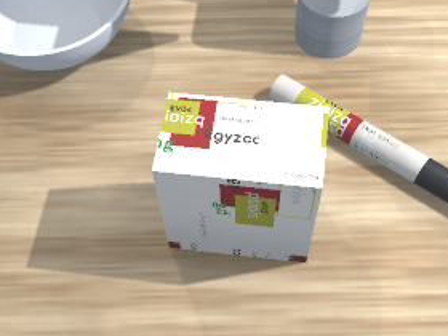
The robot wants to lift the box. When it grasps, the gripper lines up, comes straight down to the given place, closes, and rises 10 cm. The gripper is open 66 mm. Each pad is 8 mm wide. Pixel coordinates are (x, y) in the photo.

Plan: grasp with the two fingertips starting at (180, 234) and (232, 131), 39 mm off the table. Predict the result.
It's held firmly, and lifts cleanly.
